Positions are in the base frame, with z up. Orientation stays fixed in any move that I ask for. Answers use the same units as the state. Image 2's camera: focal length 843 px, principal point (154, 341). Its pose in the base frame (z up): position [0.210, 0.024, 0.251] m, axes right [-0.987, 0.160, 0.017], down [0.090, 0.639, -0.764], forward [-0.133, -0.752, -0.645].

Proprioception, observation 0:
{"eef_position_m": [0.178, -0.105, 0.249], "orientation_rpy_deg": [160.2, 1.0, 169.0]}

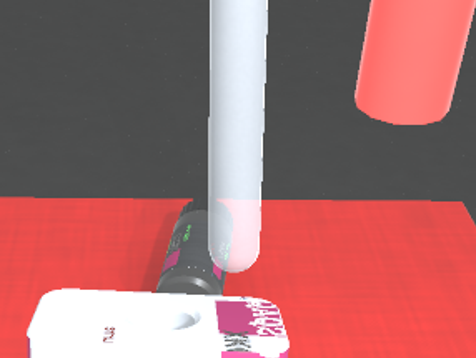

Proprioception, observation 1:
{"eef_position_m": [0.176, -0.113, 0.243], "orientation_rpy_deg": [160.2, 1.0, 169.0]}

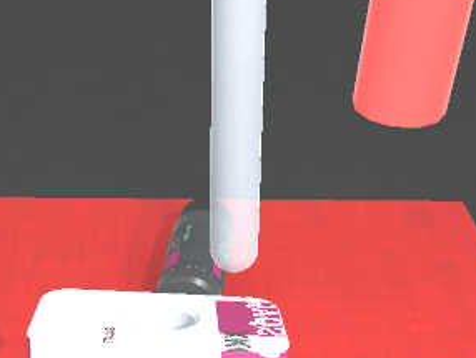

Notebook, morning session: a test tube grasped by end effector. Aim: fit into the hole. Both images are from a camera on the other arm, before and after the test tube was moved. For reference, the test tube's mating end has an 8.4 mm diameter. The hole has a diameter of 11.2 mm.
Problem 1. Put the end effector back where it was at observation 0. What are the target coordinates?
[0.178, -0.105, 0.249]
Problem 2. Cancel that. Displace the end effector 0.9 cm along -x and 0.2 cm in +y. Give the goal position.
[0.167, -0.111, 0.243]
